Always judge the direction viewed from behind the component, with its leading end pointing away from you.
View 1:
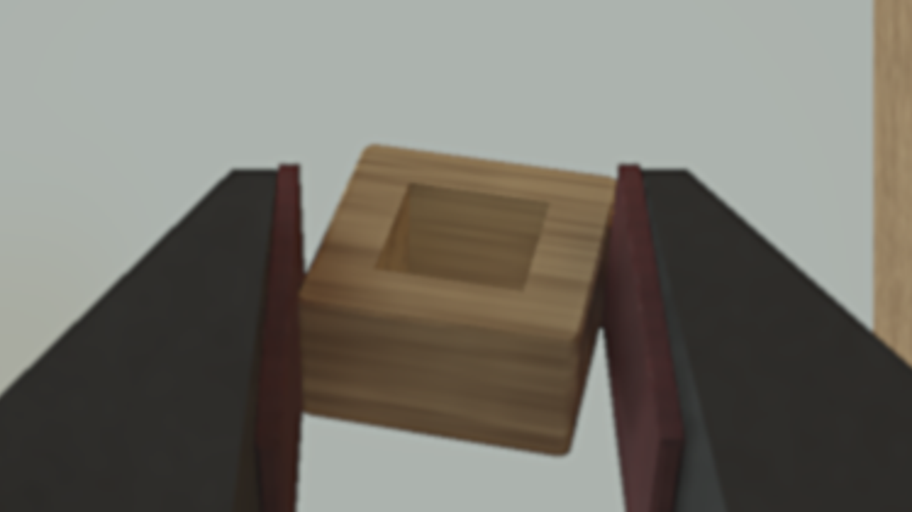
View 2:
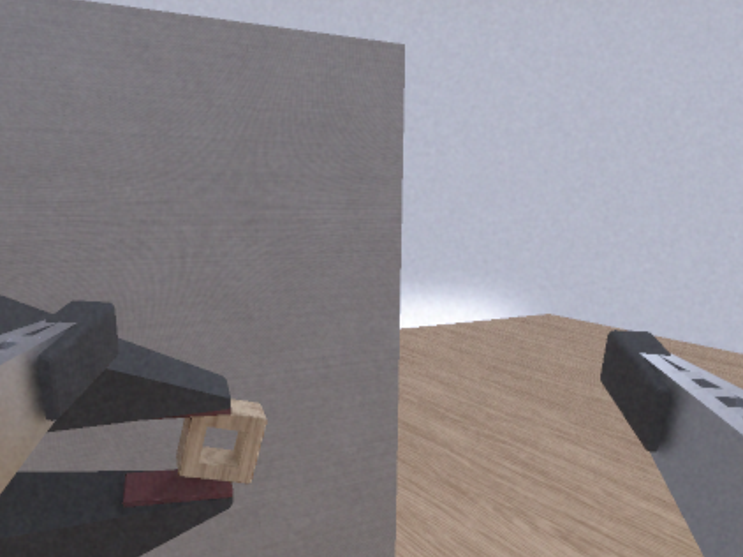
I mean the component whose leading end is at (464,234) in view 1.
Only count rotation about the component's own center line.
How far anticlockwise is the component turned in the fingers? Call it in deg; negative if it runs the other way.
+14

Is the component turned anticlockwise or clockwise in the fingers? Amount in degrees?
14° anticlockwise
